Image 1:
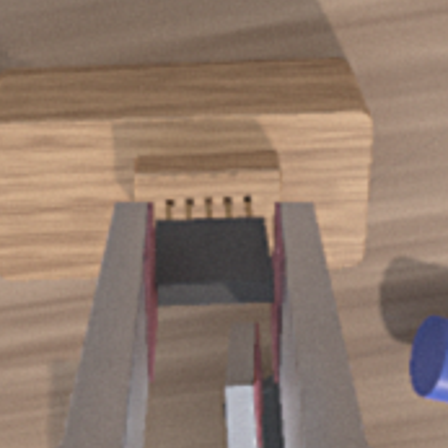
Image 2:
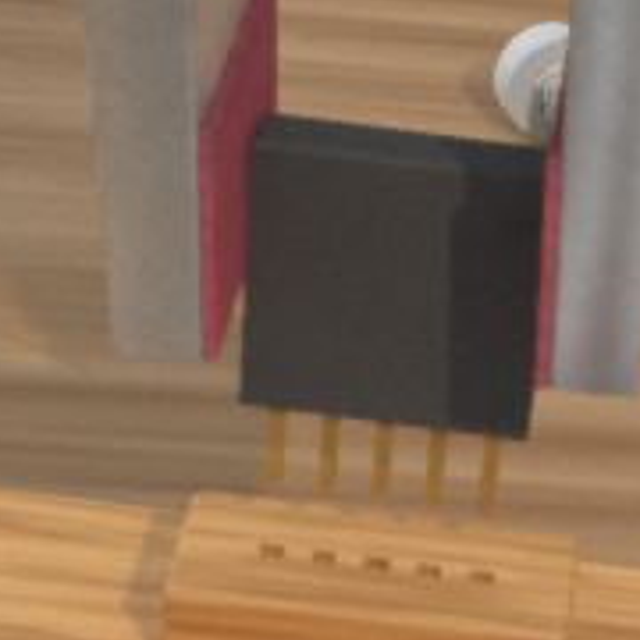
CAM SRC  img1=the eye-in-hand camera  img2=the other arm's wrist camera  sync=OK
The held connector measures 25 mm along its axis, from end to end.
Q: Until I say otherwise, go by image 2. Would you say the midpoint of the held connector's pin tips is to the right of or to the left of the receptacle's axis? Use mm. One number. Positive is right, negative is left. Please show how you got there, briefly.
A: Tip at (379, 498), receptacle at (377, 561)
Gap along the axis ≈ 3.9 mm
Pushed straight in, it lands at (375, 548)
Its miss has a component of 3.1 px left
Scale that way ≈ 15.14 px/mm
Offset = 3.1 / 15.14 = 0.2 mm
Answer: -0.2
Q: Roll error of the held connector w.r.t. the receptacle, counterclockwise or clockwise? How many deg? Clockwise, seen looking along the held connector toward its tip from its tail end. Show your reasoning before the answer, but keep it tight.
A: Across its tip, its midline runs from (265, 483) to (493, 513)
Matched to the receptacle, that would run from (265, 484) to (493, 512)
So it's rolled about 1° clockwise
Answer: 1 deg clockwise
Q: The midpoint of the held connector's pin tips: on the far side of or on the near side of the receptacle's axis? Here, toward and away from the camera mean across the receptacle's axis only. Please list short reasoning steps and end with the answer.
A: Image 2: tip at (379, 498), receptacle at (377, 561)
Image 1: tip at (208, 205), receptacle at (208, 201)
Let g be the gap along the axis, d the offset away from image 2's camera, and s the offset to the right in image 2
s ≈ -0.2 mm
In image 2 it looks 4.1 mm out along the axis: 0.83 g + 0.56 d = 4.1
In image 1 it looks 0.7 mm out along the axis: 0.53 g - 0.84 d - 0.01 s = 0.7
Solving: g = 3.9 mm, d = 1.6 mm
Answer: far side
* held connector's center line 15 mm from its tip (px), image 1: (212, 255)
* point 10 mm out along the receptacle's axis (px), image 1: (211, 232)
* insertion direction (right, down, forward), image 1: [-0.05, -0.47, 0.88]
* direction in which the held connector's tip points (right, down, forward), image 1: [-0.05, -0.47, 0.88]
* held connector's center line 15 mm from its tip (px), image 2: (395, 296)
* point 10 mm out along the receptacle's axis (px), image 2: (388, 432)
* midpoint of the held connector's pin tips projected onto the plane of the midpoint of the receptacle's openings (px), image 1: (207, 194)
